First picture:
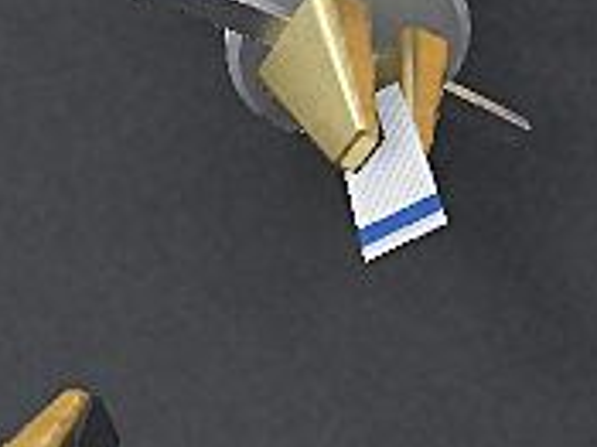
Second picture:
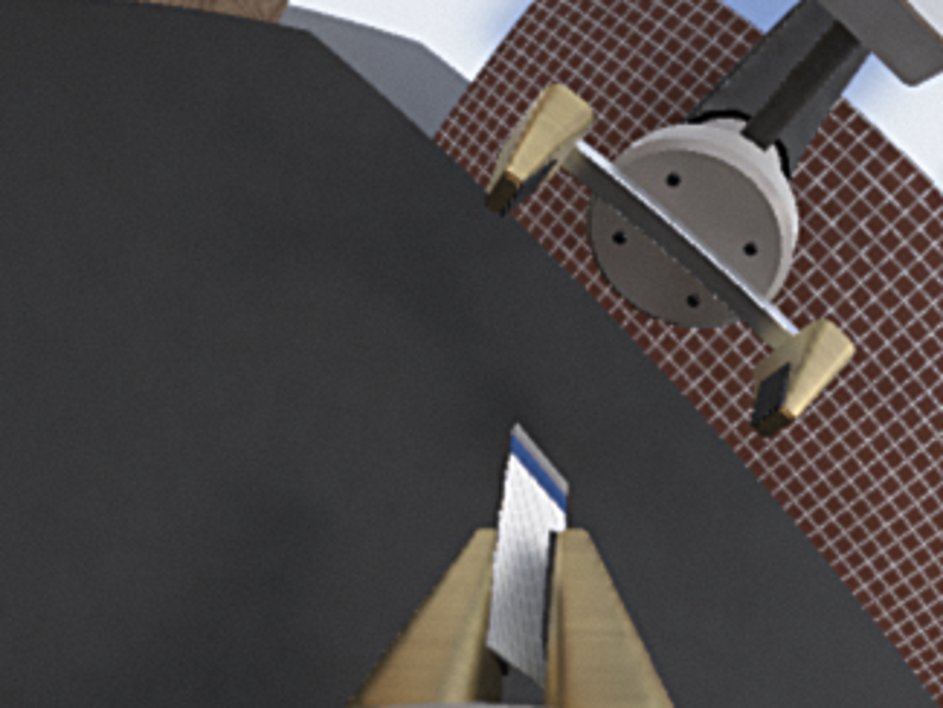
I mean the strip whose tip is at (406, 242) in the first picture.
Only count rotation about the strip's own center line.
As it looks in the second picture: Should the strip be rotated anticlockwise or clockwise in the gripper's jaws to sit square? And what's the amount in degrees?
Clockwise, 30 deg

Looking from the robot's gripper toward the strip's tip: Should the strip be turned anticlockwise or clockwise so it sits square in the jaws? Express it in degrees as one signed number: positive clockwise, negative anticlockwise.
+30

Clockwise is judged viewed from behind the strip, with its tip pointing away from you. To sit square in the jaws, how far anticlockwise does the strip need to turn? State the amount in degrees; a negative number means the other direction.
-30
